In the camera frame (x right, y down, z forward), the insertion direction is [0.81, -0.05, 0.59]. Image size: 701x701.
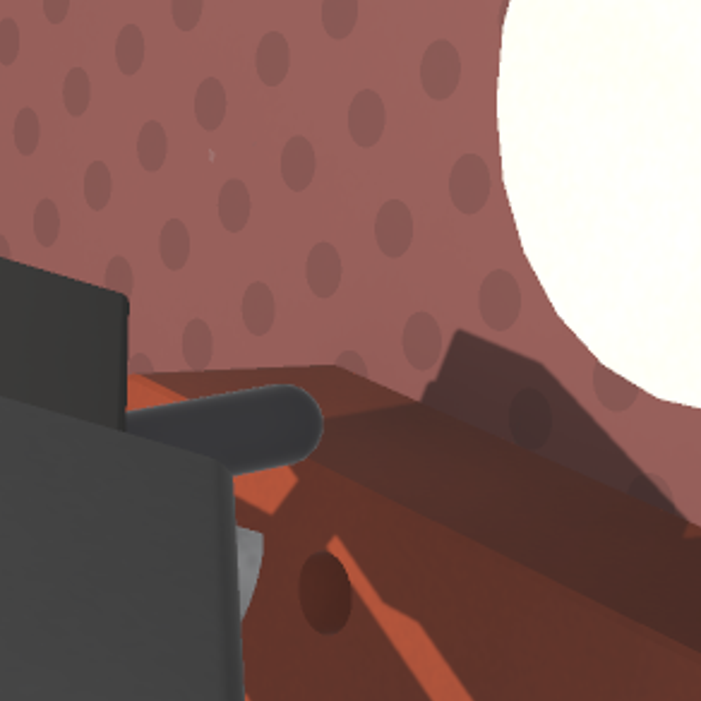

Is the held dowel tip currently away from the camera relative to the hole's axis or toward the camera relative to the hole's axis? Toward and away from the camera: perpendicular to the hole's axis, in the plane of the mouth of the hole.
toward
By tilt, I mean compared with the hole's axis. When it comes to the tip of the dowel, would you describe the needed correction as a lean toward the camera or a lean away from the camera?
Toward
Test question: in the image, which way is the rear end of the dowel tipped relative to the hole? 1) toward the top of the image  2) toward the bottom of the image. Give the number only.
2
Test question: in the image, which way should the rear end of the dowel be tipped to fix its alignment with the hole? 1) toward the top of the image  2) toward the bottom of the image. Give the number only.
1
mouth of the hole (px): (324, 593)
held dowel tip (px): (311, 418)
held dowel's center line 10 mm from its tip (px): (208, 439)
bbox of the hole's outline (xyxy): [298, 551, 351, 635]
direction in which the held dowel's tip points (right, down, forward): [0.76, -0.14, 0.63]
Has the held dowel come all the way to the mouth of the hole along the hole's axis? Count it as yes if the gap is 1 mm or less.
no
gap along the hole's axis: 8.7 mm
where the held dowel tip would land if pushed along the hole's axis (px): (401, 413)
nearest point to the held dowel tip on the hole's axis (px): (236, 603)
